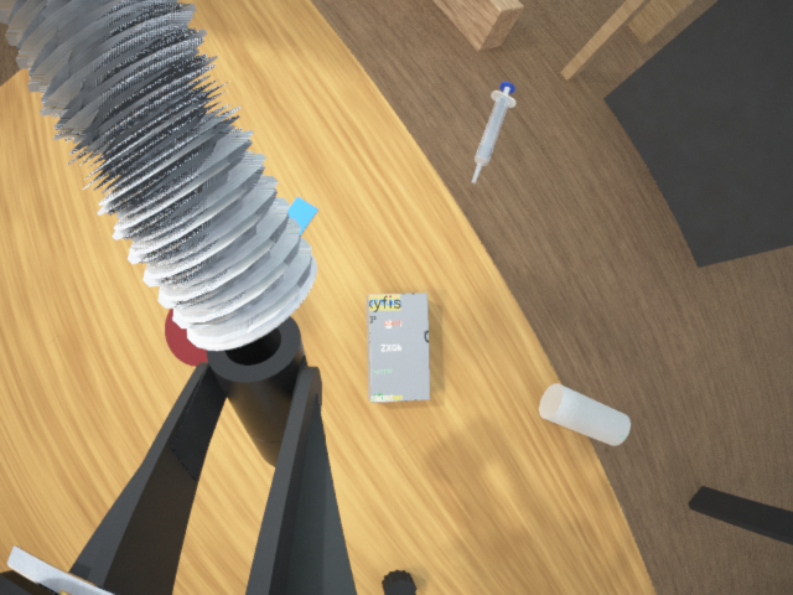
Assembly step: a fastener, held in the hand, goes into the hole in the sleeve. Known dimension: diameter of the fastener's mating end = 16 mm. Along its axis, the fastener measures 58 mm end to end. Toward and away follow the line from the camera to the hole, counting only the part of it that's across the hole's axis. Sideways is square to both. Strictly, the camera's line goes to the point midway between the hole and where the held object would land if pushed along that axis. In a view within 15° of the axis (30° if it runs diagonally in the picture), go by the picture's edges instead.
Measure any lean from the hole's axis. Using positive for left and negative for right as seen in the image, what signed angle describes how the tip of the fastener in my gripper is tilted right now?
-15°
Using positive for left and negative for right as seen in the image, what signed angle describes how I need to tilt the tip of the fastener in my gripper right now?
15°
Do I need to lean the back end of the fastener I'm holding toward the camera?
Yes.
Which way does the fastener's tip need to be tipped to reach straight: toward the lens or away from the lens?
Away from the lens, by 12°.
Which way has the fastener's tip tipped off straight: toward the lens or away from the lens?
Toward the lens, by 12°.
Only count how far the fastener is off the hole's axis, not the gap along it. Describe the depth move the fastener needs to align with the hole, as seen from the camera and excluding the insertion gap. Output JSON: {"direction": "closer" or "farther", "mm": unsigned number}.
{"direction": "farther", "mm": 44.8}
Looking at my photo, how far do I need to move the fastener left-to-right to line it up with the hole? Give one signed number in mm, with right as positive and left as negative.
-2.2 mm
